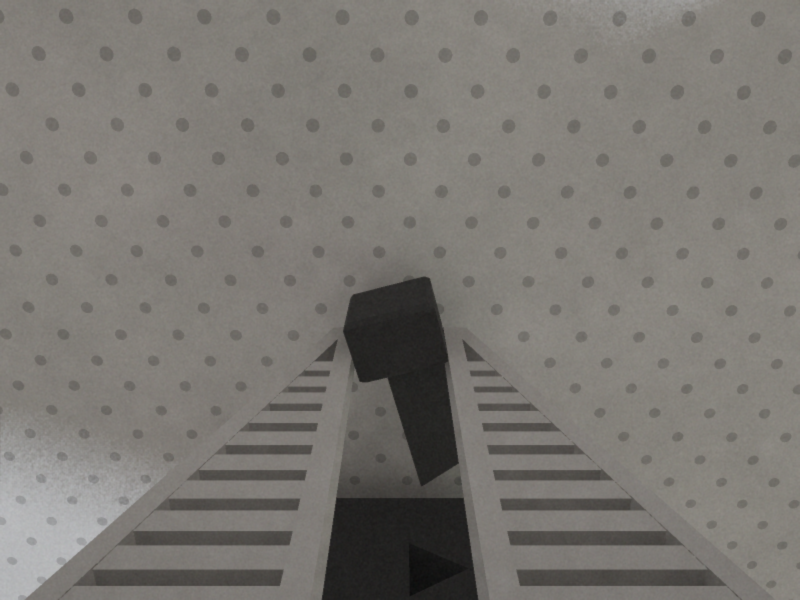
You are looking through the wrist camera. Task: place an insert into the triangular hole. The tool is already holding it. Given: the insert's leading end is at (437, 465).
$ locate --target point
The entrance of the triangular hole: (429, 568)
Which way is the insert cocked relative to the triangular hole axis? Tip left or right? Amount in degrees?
14.9° right
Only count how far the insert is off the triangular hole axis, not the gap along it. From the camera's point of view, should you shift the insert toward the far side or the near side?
The near side
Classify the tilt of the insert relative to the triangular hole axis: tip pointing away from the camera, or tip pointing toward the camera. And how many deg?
2.0° away
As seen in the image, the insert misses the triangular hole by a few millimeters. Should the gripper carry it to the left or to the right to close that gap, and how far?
To the left, 1.1 mm
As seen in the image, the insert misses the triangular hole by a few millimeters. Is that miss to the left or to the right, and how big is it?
To the right, 1.1 mm
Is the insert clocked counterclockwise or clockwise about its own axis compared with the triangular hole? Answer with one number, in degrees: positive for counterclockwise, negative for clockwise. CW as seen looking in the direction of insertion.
0.2
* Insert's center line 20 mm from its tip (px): (414, 388)
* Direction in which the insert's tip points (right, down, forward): [0.26, 0.90, 0.34]
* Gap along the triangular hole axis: 12.5 mm
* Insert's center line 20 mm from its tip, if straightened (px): (439, 384)
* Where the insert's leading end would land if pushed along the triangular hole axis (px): (435, 512)
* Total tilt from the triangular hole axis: 15.0°
